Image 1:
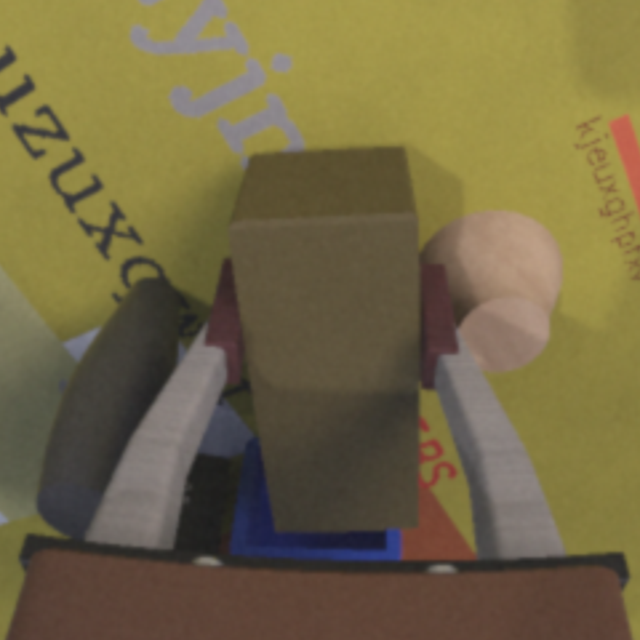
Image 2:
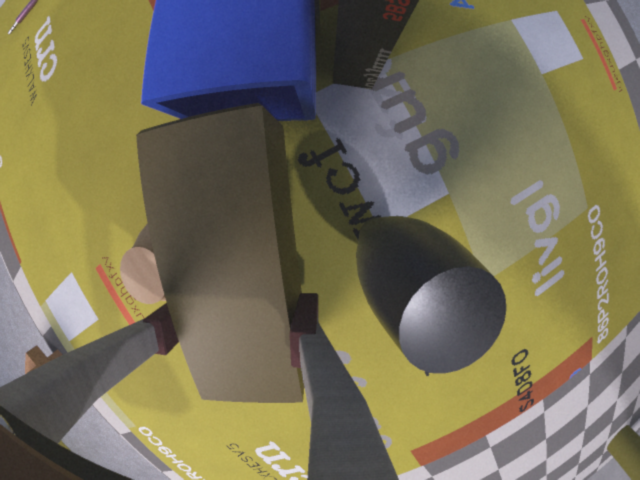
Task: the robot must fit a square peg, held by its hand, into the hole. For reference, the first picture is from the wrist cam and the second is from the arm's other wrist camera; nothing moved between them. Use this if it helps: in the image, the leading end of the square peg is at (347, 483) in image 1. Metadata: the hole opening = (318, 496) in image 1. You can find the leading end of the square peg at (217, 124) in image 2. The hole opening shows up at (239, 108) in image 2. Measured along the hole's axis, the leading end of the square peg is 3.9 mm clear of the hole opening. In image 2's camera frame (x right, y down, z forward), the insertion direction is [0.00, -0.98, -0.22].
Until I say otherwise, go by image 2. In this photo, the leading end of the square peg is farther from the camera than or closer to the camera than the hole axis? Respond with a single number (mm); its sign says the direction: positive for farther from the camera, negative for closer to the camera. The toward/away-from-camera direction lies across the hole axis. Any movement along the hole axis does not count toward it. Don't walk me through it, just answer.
+4.2

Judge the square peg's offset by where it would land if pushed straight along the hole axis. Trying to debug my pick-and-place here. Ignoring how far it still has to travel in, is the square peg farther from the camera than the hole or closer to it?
Farther

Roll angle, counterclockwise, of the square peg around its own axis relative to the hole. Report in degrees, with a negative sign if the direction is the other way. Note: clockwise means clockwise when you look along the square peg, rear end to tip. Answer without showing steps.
0

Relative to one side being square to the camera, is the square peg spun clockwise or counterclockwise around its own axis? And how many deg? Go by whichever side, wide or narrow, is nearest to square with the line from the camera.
Counterclockwise, 20°

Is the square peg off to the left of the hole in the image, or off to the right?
It's off to the left.

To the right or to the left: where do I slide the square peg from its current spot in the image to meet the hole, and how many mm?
To the right, 7.1 mm

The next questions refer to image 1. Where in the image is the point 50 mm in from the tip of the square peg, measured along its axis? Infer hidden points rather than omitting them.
(336, 342)

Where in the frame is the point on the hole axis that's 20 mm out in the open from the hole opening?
(319, 448)

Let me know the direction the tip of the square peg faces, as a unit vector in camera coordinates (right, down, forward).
[0.07, 0.90, 0.43]

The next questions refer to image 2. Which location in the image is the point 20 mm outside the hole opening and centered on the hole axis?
(239, 171)

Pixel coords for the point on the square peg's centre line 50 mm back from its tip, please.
(237, 272)

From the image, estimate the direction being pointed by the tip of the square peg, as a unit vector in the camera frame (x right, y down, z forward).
[-0.09, -0.96, -0.26]

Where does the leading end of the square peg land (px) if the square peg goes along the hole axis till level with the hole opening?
(217, 112)

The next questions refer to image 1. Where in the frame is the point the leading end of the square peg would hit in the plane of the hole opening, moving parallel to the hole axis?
(346, 492)
